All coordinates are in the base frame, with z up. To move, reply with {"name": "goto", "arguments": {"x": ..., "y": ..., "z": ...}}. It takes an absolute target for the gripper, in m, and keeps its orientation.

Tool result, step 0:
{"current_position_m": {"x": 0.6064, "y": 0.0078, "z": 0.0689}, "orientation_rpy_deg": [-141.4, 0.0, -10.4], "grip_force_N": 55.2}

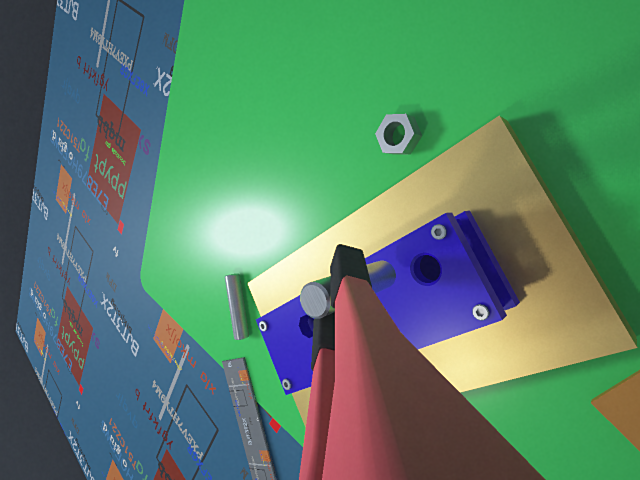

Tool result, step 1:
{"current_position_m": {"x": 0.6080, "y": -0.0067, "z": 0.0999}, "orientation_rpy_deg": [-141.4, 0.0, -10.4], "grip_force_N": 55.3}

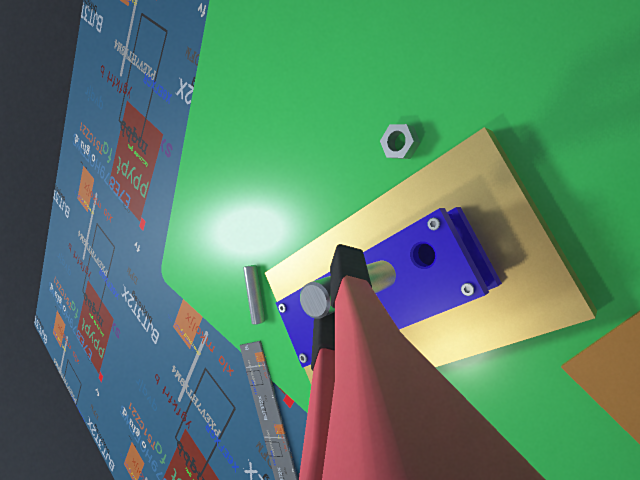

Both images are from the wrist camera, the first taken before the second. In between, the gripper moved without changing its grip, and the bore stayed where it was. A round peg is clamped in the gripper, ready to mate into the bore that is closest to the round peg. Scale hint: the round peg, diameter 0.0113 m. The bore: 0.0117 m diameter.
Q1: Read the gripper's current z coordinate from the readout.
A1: 0.0999
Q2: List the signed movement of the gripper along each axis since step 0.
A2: {"x": 0.0016, "y": -0.0145, "z": 0.0310}
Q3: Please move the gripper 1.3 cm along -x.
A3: {"name": "goto", "arguments": {"x": 0.5950, "y": -0.0067, "z": 0.0999}}
